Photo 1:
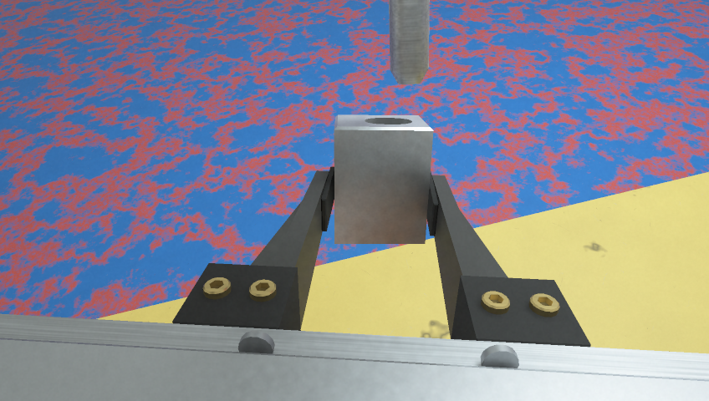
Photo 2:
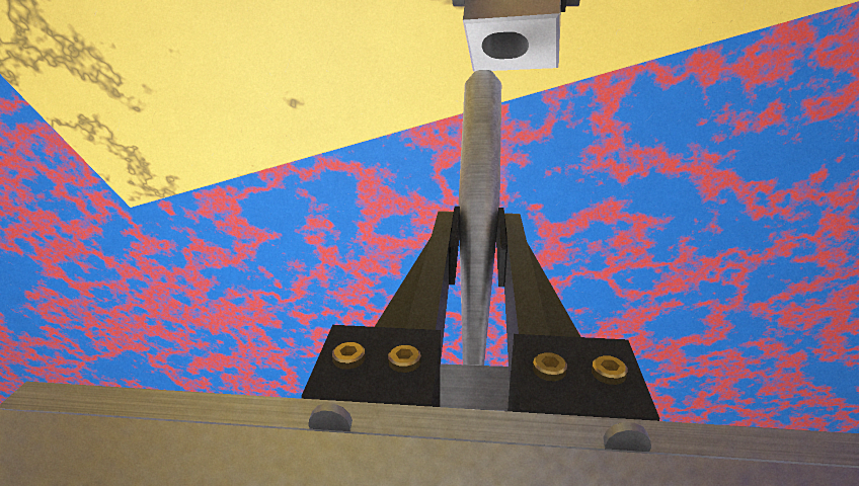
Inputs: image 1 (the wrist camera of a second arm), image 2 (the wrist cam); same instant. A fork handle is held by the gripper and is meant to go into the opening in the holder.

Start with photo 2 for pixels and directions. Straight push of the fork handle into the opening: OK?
No. Tilt the fork handle's back end 3 degrees to the left and 3 degrees further from the camera, pivoting on its leading end. Roll it 3 degrees anticlockwise, as seen from its back end. Move the fork handle 5.8 mm to the right. Then push it straight in.
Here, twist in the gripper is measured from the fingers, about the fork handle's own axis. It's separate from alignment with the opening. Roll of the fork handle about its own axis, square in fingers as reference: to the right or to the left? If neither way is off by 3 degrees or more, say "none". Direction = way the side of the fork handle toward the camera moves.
Left
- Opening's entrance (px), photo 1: (388, 120)
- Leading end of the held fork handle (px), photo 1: (409, 83)
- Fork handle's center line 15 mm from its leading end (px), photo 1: (409, 29)
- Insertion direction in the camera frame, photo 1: [-0.01, 0.94, 0.34]
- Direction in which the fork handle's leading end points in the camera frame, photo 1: [0.05, 0.92, 0.38]
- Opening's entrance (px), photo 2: (505, 45)
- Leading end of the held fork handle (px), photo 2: (483, 75)
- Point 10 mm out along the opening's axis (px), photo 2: (502, 71)
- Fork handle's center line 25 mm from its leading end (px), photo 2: (481, 142)
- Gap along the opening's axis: 11.3 mm
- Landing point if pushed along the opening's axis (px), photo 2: (486, 46)
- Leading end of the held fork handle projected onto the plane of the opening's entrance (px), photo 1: (407, 121)
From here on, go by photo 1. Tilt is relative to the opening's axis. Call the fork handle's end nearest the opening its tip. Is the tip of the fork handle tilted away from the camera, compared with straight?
Yes
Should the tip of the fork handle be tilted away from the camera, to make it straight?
No
